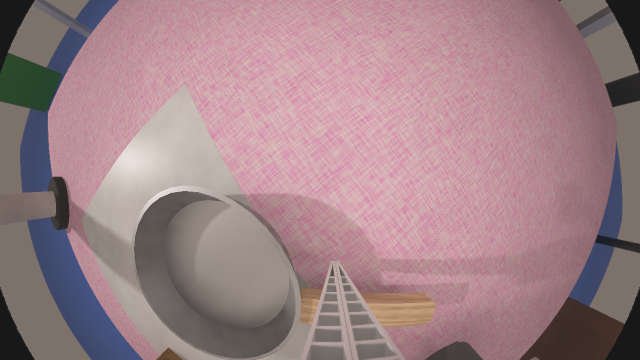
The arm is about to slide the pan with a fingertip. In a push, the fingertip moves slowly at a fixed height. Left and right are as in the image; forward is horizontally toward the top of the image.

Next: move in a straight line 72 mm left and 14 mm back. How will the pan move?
It slides along with almost no turn.

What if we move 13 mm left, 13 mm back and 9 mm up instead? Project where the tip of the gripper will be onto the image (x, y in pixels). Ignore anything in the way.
[316, 288]
